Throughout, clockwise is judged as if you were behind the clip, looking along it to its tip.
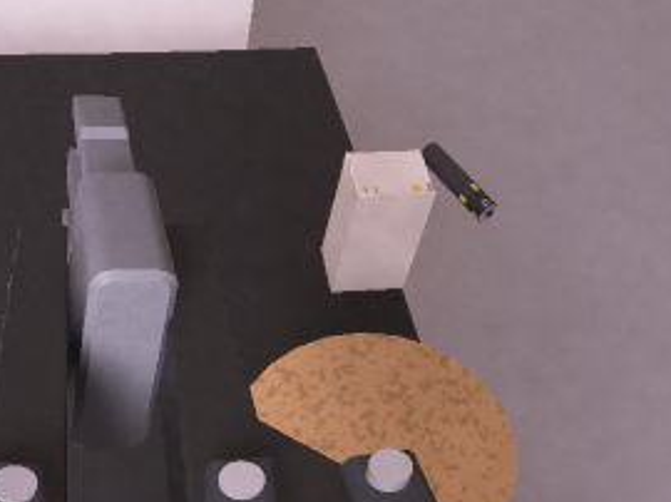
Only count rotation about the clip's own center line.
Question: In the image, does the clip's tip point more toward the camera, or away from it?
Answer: Away
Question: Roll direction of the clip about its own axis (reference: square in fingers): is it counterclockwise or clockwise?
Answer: Clockwise
